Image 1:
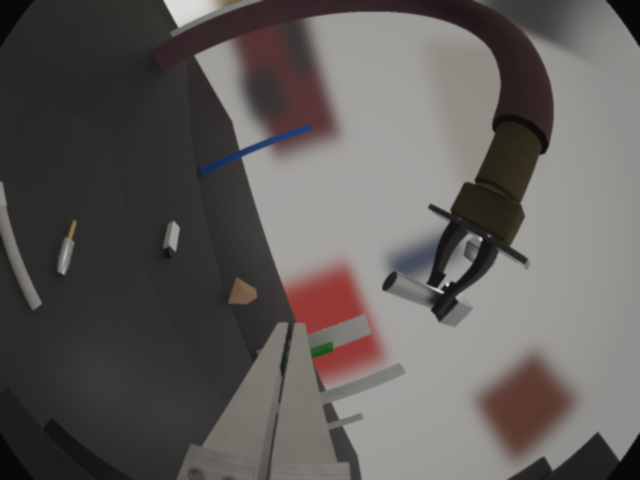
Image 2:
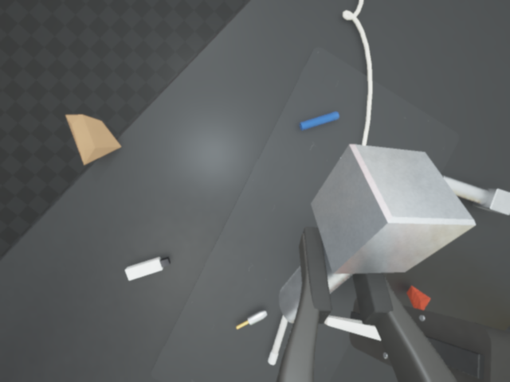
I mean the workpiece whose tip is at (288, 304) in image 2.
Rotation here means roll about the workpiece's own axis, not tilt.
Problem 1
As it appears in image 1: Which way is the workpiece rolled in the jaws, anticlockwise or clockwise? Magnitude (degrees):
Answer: 9.3 degrees clockwise
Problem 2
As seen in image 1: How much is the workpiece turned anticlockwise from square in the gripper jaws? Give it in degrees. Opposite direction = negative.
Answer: -9.3
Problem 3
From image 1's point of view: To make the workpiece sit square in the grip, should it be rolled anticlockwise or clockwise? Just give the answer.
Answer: Anticlockwise
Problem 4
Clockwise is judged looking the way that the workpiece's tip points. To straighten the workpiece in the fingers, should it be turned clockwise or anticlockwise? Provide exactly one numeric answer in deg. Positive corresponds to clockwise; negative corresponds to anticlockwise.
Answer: 9.3
